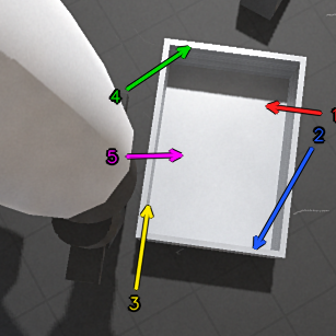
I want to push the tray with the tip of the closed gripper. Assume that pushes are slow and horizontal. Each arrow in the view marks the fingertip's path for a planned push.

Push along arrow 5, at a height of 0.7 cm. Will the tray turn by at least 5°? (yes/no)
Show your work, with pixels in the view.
The push goes from (127, 156) to (180, 155).
In the view, it goes mostly right.
The center of mass is at (219, 152).
The push's line passes through the center of mass.
Pushing right, through the center of mass, slides it with almost no turn.
Answer: no
